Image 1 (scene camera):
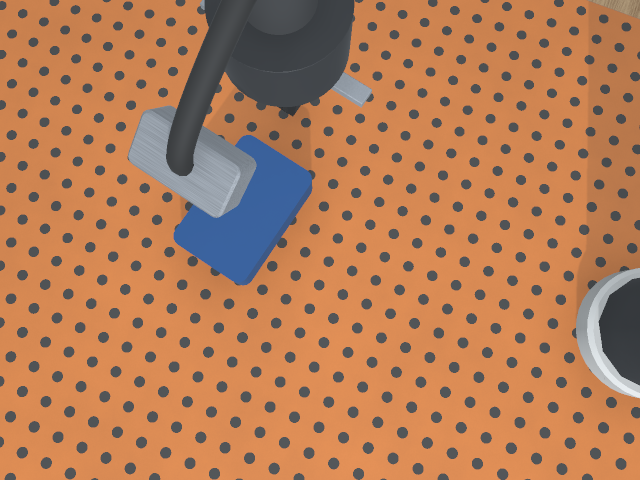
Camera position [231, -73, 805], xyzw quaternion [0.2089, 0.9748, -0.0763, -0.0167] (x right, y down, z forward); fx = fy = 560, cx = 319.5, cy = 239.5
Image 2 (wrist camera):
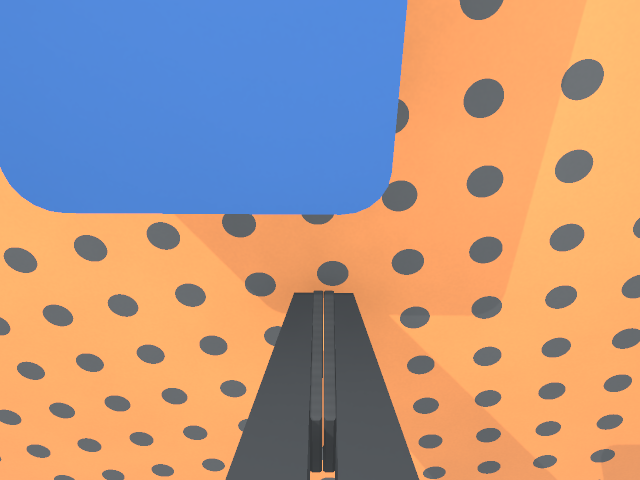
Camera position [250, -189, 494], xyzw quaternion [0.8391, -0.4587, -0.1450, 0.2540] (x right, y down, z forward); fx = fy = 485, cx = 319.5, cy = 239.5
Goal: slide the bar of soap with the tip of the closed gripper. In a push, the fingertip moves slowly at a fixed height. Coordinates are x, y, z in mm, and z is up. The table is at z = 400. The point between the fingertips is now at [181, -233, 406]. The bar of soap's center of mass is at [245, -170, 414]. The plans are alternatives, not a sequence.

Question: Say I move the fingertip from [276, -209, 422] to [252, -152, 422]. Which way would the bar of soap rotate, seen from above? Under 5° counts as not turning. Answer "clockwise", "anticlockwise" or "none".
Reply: anticlockwise

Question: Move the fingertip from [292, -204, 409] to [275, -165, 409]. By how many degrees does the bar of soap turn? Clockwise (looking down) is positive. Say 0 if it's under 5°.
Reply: -23

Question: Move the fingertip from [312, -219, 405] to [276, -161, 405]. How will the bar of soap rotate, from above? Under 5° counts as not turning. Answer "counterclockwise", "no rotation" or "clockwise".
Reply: counterclockwise

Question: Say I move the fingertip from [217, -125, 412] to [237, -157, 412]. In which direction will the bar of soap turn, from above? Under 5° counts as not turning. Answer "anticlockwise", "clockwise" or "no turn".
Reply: no turn

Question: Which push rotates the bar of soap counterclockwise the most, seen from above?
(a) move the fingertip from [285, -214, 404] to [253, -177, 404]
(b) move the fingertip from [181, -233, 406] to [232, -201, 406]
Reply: (b)
